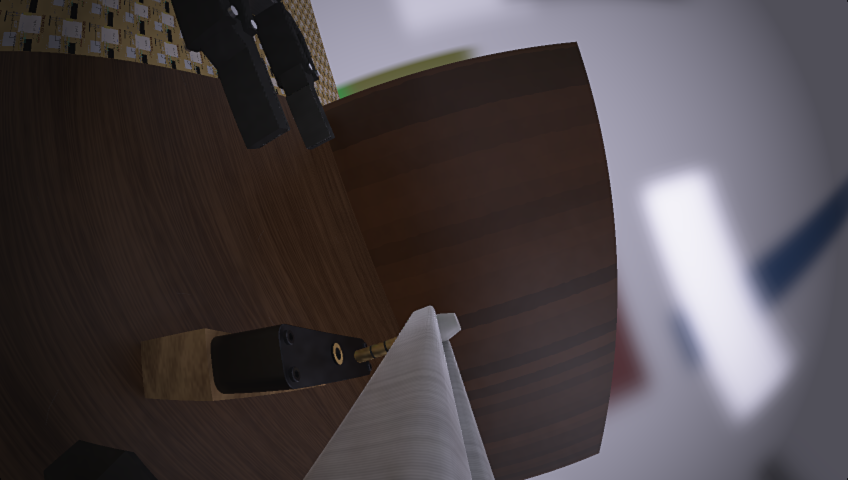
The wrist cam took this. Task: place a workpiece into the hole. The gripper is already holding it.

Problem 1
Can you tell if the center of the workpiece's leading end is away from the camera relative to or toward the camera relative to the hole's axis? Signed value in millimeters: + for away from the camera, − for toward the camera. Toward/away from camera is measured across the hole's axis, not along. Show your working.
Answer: Tip at [356, 357], hole at [338, 353]
Gap along the axis ≈ 10.5 mm
Pushed straight in, it lands at [336, 360]
Its miss has a component of 2.8 px toward the camera
Scale that way ≈ 0.75 px/mm
Offset = 2.8 / 0.75 = 3.7 mm
So: -3.7
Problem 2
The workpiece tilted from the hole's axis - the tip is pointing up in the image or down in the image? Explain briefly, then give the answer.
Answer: Tip at [356, 357]
50 mm back along its center line: [453, 322]
If it were straight, that would be at [458, 334]
The difference has a component of 12.1 px up in the image
At about 2.17 px/mm, that's 12.1 / 2.17 = 5.6 mm
Its back end leans asin(5.6 / 50) = 6° that way, so its tip points down in the image
So: Down
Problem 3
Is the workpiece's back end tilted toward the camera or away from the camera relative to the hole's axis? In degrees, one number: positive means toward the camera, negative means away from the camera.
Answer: 6
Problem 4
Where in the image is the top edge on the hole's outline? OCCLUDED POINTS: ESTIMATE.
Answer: [336, 347]
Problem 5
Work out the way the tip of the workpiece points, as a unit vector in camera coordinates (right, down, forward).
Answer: [-0.92, 0.39, 0.09]
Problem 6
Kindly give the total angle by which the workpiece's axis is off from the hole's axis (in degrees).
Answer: 9
